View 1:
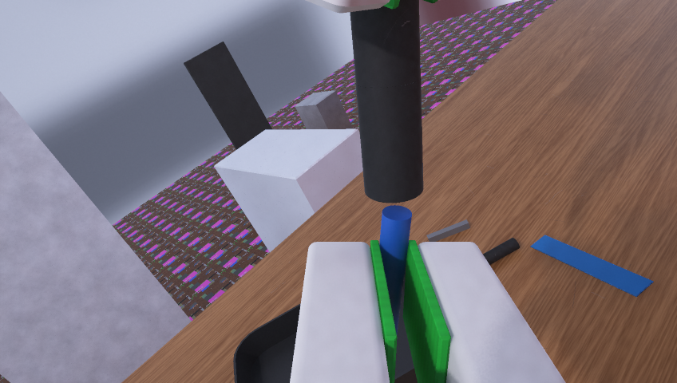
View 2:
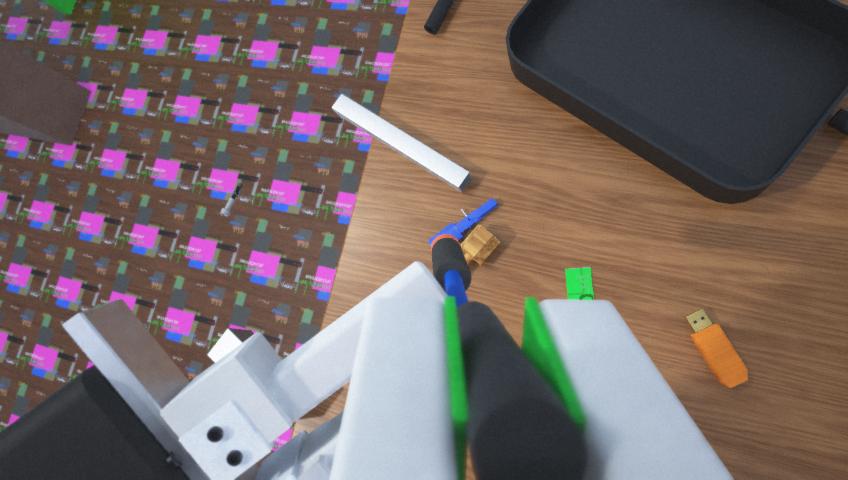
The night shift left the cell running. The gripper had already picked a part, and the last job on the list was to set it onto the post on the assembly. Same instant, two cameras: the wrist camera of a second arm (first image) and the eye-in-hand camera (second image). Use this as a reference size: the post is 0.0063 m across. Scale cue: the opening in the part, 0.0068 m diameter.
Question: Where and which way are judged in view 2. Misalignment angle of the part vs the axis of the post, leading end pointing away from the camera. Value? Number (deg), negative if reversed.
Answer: +8

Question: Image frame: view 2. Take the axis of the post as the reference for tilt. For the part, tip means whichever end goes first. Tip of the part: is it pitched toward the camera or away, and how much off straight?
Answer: Away, 8°

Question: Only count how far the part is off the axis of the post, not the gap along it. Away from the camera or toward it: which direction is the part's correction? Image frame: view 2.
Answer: Away from the camera.

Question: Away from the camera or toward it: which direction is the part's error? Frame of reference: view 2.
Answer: Toward the camera.

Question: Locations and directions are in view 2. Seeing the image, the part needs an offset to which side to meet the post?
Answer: The left

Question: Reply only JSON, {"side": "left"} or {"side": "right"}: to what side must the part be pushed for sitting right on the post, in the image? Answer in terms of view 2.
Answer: {"side": "left"}
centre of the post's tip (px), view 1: [397, 212]
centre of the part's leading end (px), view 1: [393, 190]
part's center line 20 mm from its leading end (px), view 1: [388, 97]
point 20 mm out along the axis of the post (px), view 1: [406, 122]
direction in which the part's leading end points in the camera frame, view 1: [0.10, 0.90, 0.41]
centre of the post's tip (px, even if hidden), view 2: [464, 329]
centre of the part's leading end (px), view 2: [473, 325]
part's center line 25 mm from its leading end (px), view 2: [481, 345]
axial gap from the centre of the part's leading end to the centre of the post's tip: 3.8 mm
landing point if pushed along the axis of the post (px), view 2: [471, 321]
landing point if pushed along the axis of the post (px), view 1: [392, 205]

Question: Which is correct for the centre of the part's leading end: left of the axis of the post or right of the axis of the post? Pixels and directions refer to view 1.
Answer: left
